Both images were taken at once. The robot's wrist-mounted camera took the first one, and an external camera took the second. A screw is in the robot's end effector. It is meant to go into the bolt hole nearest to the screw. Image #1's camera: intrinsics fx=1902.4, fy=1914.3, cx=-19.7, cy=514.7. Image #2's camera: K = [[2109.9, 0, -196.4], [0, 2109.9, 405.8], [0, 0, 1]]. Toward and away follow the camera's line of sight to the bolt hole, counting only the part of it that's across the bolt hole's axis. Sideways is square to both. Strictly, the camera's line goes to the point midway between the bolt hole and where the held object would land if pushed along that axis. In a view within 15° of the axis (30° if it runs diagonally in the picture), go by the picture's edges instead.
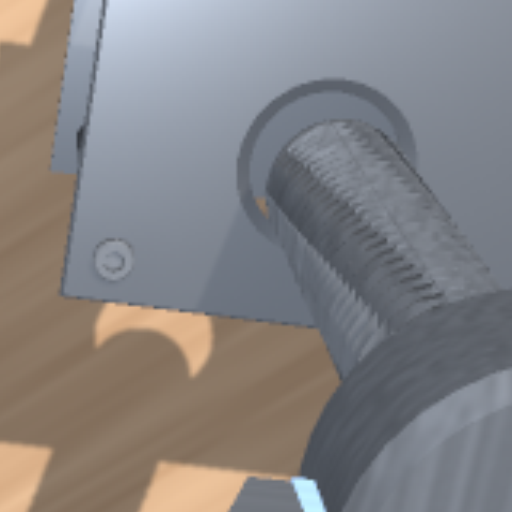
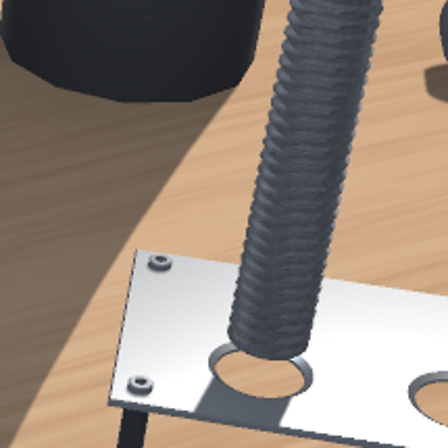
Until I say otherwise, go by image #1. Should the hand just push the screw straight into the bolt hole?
Yes. It's lined up and straight, so guide it straight in.
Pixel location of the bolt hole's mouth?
[326, 169]
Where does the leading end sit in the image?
[336, 188]
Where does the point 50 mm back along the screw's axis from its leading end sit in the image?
[425, 343]
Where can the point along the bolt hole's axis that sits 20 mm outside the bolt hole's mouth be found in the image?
[355, 219]
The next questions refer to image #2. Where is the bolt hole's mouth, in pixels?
[260, 369]
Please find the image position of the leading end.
[267, 339]
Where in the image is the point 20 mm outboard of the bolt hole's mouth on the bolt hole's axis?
[279, 281]
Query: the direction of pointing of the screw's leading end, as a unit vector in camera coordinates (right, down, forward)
[-0.05, 0.82, 0.58]
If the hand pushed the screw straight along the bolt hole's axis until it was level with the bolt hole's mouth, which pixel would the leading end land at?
[261, 369]
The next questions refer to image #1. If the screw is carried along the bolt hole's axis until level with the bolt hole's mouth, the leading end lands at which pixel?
[326, 171]
